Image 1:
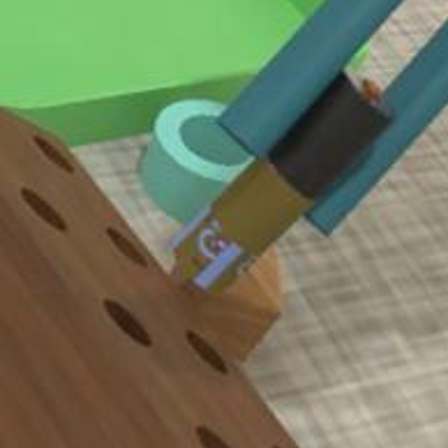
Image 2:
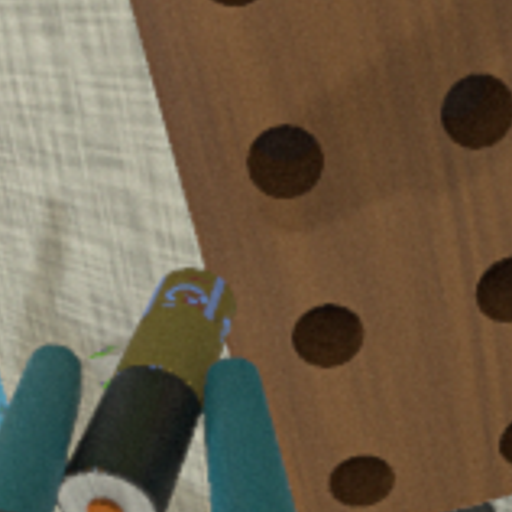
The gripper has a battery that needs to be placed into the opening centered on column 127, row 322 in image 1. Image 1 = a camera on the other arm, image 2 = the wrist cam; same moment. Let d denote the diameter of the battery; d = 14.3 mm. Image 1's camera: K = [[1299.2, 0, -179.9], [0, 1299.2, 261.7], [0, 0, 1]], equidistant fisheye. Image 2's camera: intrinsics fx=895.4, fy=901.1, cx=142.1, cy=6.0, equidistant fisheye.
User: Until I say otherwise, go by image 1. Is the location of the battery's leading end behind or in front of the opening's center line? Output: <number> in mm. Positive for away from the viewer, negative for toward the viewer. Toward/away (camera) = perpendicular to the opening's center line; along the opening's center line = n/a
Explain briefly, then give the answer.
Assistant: Image 1: leading end at [197, 267], opening at [127, 322]
Image 2: leading end at [195, 302], opening at [285, 162]
Let g be the gap along the axis, d the offset away from image 1's camera, and s the offset downward in image 1
s ≈ 2.4 mm
In image 1 it looks 17.7 mm out along the axis: 0.96 g + 0.26 d = 17.7
In image 2 it looks -15.3 mm across the axis (right is positive): 0.73 d + 0.68 s = -15.3
Solving: g = 24.7 mm, d = -23.2 mm
=> -23.2

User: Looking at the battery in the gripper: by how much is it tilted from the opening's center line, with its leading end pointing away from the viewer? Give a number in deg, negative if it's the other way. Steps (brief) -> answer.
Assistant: If it were straight, the battery would be seen about 79° from end-on
It's seen about 68° from end-on
Its rear end leans 79 - 68 = 11° toward the viewer, so its leading end points away from the viewer
=> 11
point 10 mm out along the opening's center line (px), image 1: [158, 291]
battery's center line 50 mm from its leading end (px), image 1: [370, 91]
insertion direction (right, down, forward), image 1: [-0.60, 0.70, 0.38]
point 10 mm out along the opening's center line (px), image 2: [285, 178]
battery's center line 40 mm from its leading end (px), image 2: [129, 458]
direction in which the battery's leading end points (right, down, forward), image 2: [0.27, -0.25, 0.93]
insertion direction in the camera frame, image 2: [0.15, -0.11, 0.98]
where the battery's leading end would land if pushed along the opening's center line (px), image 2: [207, 248]
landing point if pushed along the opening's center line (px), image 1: [114, 352]

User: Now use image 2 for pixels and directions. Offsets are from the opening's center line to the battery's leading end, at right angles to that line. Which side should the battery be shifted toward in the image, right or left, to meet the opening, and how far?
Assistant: Right, 12.9 mm

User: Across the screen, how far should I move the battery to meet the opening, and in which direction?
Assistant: 12.9 mm to the right

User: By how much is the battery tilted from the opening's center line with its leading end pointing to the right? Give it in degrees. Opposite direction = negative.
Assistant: 6

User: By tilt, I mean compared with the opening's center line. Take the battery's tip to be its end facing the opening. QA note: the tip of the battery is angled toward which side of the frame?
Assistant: Right
